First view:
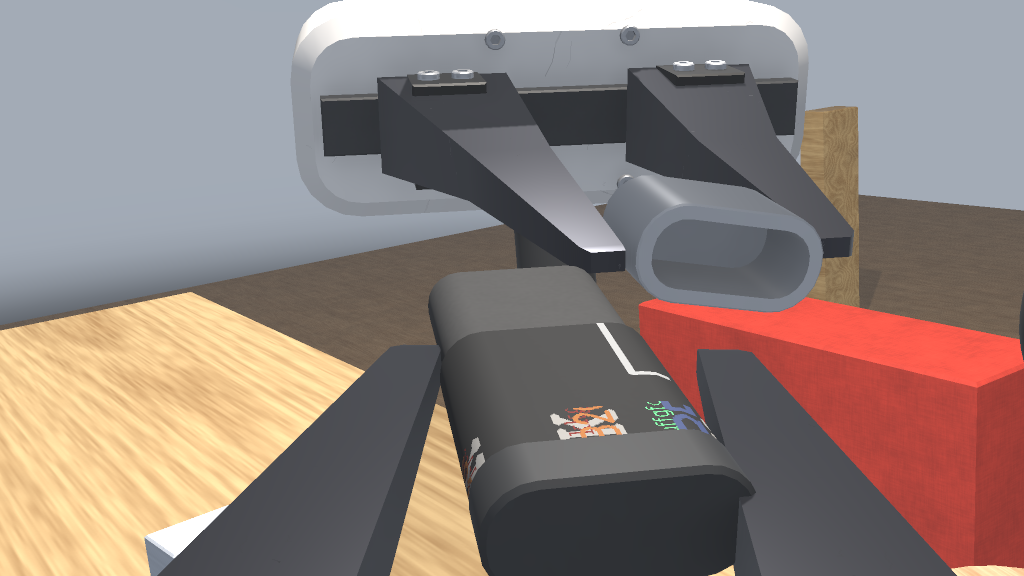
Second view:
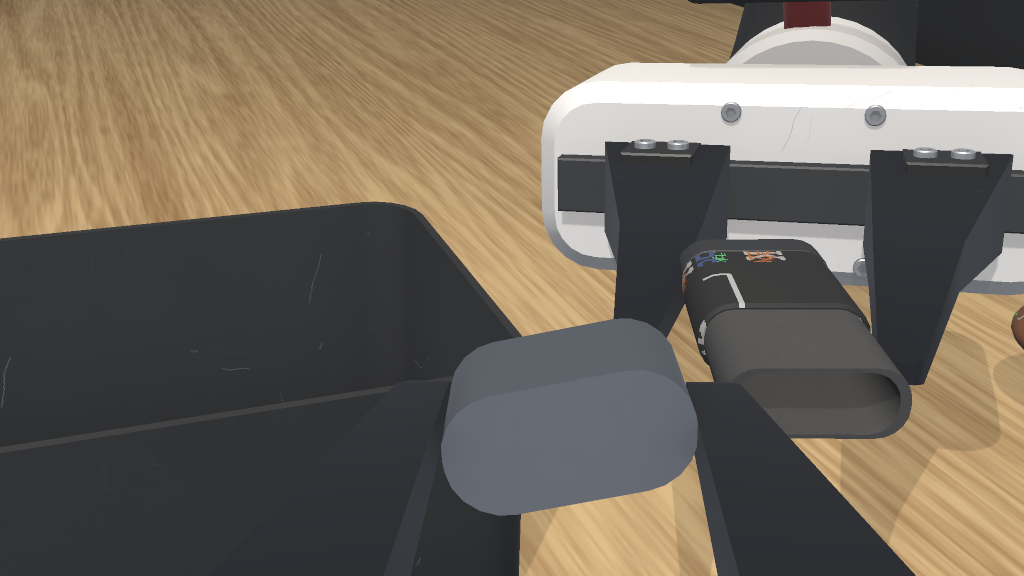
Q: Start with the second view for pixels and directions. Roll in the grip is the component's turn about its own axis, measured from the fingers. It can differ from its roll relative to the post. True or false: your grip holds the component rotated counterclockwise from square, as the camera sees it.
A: True

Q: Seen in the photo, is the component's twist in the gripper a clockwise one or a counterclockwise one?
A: It's a counterclockwise twist.

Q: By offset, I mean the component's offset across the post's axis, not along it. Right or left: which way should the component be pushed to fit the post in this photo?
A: It should be pushed to the right.

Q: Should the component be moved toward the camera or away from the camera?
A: away from the camera

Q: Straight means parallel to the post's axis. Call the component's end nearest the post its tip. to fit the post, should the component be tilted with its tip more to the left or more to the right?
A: right

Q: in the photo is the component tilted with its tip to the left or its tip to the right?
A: left

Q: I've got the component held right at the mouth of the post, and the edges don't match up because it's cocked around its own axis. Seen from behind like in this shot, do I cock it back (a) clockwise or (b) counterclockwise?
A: a

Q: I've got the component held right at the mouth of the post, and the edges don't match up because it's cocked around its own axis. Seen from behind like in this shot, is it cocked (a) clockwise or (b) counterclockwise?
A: b
